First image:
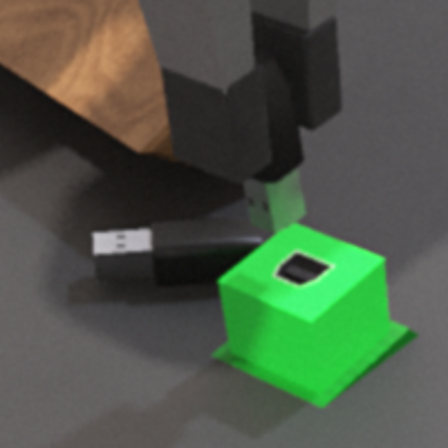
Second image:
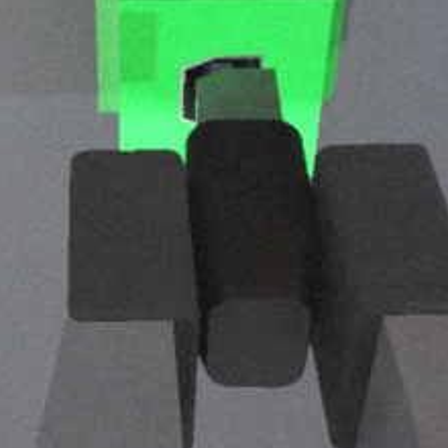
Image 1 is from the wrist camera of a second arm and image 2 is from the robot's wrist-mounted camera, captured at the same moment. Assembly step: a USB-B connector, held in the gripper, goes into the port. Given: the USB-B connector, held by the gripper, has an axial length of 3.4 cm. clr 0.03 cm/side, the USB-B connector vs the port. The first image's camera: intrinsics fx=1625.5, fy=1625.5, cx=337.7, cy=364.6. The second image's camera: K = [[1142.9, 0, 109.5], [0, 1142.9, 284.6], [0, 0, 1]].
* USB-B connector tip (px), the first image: (276,219)
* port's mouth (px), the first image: (301,270)
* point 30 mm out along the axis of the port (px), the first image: (283,131)
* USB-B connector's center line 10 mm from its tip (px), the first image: (267,173)
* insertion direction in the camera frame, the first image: [0.09, 0.75, 0.65]
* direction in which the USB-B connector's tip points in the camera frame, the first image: [0.13, 0.75, 0.65]
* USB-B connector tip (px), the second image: (233,103)
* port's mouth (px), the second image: (220,93)
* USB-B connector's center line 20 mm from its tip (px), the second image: (246,231)
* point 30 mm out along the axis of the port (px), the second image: (245,286)
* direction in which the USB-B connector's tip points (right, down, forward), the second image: [0.03, -0.65, 0.76]
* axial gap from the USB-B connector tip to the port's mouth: 9.3 mm
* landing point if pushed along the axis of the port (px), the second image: (226,52)
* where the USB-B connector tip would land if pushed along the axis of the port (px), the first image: (281,260)
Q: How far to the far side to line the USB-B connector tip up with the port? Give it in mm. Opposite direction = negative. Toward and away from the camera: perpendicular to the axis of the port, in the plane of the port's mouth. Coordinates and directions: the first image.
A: -3.7
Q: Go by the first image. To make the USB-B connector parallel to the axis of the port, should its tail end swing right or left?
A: right
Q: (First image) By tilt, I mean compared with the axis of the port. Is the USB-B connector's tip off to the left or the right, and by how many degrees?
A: The right, 2°
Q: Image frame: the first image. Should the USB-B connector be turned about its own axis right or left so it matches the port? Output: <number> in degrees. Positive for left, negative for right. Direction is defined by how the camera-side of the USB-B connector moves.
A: 0
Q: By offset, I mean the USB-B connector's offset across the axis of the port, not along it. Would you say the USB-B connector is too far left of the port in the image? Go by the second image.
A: No
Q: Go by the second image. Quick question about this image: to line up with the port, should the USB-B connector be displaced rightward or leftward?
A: It should be displaced leftward.
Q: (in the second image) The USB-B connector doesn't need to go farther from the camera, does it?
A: Yes, it does.
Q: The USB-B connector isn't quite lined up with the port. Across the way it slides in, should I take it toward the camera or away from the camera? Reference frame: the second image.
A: away
